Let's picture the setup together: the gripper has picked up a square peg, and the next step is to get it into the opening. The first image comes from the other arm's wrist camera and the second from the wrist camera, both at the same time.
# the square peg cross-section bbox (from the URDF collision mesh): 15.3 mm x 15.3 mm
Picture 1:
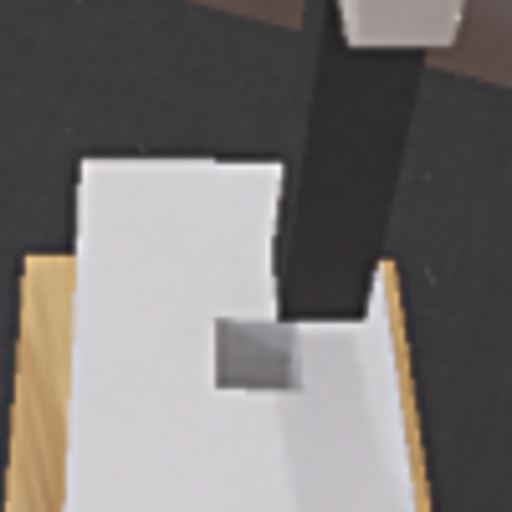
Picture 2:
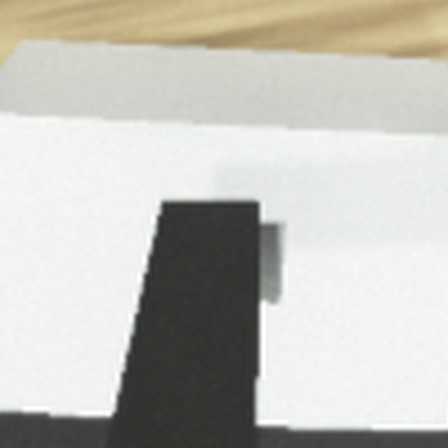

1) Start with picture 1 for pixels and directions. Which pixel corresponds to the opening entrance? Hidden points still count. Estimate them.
[257, 354]

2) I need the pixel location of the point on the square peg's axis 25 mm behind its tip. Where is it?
[333, 194]

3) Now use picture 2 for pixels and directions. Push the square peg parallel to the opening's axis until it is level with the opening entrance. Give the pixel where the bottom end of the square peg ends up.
[214, 209]

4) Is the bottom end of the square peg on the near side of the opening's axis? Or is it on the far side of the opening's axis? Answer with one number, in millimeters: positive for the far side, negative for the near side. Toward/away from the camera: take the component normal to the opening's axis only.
-9.5

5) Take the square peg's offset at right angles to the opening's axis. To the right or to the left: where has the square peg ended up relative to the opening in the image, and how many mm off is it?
To the left, 4.6 mm

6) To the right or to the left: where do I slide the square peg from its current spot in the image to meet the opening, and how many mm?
To the right, 4.6 mm

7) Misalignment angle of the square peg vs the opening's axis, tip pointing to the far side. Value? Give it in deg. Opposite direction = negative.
0

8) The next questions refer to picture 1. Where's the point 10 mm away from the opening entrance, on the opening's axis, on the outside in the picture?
[262, 321]

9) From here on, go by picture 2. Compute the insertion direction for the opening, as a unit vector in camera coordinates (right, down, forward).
[-0.01, -0.29, 0.96]

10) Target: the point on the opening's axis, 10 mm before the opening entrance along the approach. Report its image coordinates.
[237, 288]

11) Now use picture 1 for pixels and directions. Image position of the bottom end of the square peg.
[317, 288]

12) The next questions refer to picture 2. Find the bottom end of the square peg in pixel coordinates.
[210, 244]

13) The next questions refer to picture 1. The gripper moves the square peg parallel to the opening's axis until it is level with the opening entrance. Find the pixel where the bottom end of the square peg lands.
[308, 334]

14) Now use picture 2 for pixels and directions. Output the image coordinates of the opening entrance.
[238, 262]

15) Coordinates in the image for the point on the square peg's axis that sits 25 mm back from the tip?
[202, 320]

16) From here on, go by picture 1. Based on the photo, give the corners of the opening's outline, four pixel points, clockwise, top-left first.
[213, 318], [297, 319], [303, 391], [216, 389]
